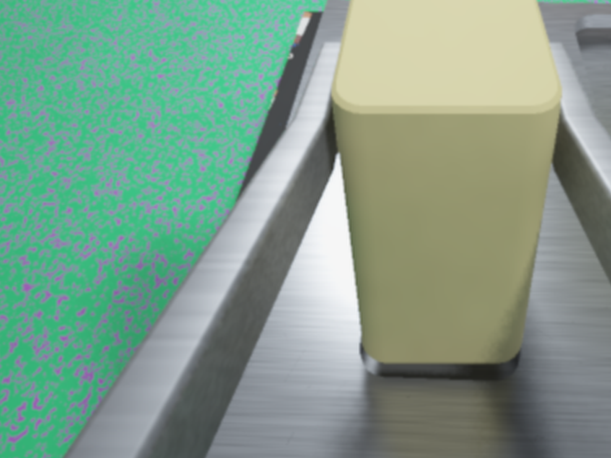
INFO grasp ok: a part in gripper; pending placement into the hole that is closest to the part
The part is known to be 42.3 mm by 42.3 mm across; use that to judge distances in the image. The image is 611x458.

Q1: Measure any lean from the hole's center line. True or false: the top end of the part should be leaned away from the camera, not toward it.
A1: False
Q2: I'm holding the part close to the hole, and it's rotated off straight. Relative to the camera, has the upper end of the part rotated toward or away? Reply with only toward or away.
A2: away
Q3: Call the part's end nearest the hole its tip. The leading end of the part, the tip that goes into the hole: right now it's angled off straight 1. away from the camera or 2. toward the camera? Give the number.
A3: 2
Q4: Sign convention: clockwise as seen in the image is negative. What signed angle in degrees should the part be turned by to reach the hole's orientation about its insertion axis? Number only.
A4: -2
